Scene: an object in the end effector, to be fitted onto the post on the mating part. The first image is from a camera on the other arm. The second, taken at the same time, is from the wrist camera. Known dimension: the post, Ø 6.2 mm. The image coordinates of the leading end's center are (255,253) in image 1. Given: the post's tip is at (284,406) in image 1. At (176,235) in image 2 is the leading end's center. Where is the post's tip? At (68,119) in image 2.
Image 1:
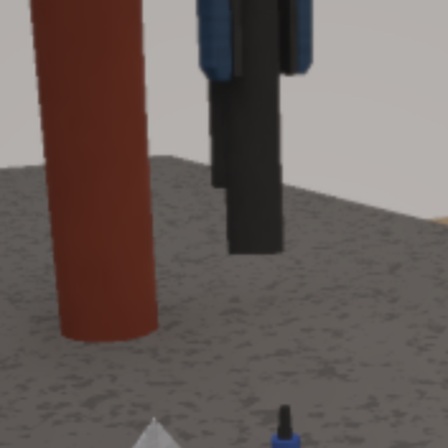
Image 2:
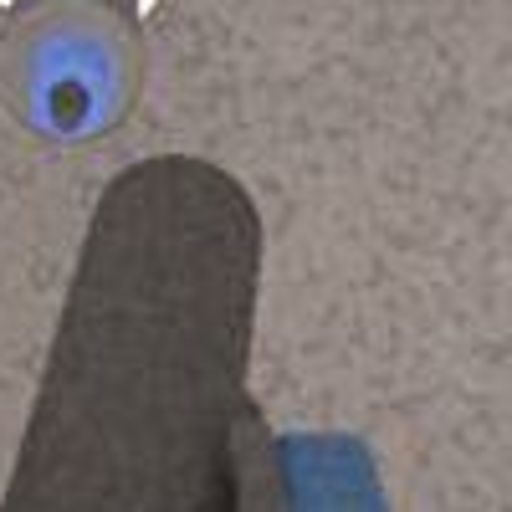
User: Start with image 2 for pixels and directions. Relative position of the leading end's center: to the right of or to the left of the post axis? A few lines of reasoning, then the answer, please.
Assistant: Leading end at (176,235), post at (68,119)
Gap along the axis ≈ 30.3 mm
Pushed straight on, it lands at (162,116)
Its miss has a component of 94.7 px to the right
Scale that way ≈ 14.52 px/mm
Offset = 94.7 / 14.52 = 6.5 mm
=> right
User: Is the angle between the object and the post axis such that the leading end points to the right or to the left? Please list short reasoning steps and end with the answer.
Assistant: Leading end at (176,235)
30 mm back along its center line: (121,492)
If it were straight, that would be at (196,417)
The difference has a component of 74.6 px to the left
At about 22.58 px/mm, that's 74.6 / 22.58 = 3.3 mm
Its tail end leans asin(3.3 / 30) = 6° that way, so its leading end points to the right
=> right
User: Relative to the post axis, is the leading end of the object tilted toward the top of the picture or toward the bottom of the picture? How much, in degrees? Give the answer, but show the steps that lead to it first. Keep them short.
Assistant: Leading end at (176,235)
30 mm back along its center line: (121,492)
If it were straight, that would be at (196,417)
The difference has a component of 78.4 px toward the bottom of the picture
At about 21.72 px/mm, that's 78.4 / 21.72 = 3.6 mm
Its tail end leans asin(3.6 / 30) = 7° that way, so its leading end points toward the top of the picture
=> up, 7 degrees
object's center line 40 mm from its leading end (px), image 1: (248,12)
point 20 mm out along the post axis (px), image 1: (282,303)
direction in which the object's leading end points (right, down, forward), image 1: [0.02, 0.98, 0.20]
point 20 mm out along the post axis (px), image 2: (63,192)
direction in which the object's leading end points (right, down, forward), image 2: [0.11, -0.25, 0.96]
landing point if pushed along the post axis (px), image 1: (260,415)
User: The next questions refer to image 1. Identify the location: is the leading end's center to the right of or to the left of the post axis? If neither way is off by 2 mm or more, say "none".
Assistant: left
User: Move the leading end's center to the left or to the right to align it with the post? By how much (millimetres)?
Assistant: right, 4.6 mm
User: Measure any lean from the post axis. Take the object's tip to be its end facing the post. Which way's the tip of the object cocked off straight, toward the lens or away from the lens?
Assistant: Toward
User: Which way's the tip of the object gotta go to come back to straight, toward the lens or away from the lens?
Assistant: Away
